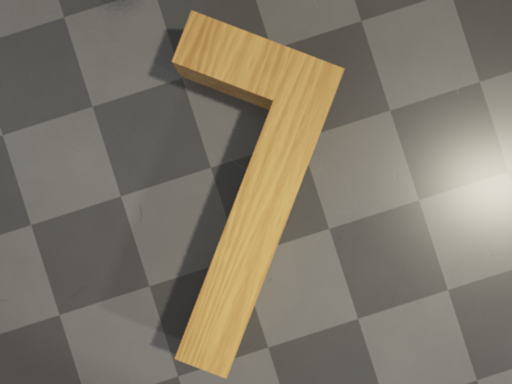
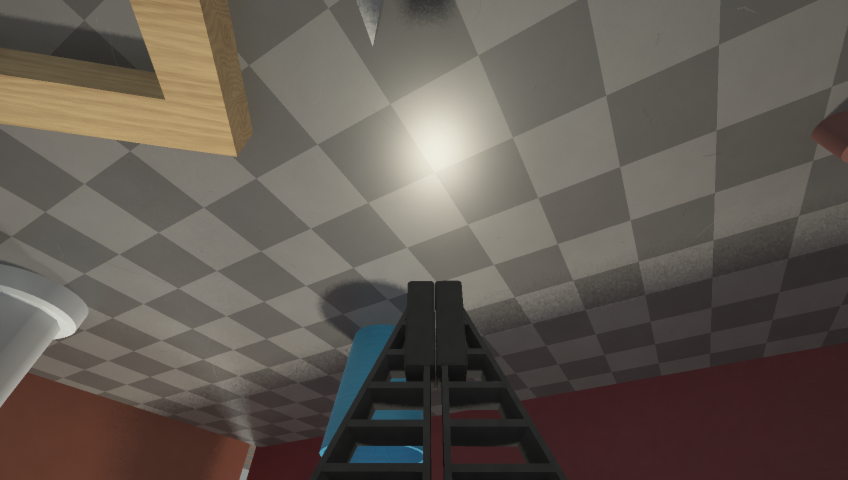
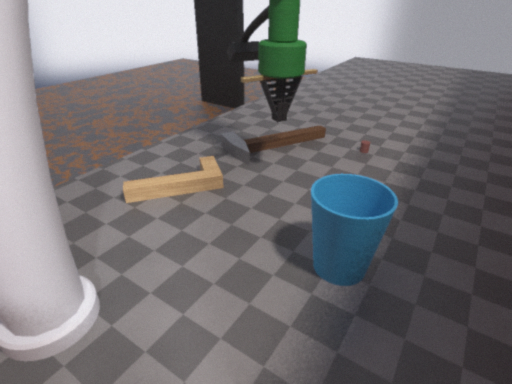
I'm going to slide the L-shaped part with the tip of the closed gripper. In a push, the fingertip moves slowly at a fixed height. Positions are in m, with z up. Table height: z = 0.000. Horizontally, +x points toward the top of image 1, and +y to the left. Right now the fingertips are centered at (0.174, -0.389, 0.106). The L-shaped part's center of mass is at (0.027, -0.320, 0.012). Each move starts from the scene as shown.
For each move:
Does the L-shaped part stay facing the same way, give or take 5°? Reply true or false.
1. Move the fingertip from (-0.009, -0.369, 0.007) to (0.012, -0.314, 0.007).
false
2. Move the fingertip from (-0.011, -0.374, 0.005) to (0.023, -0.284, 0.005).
false
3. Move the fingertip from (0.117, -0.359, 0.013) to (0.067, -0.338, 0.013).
true
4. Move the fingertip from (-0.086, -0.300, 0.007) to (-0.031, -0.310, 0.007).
true
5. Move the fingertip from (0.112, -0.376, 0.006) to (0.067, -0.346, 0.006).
true
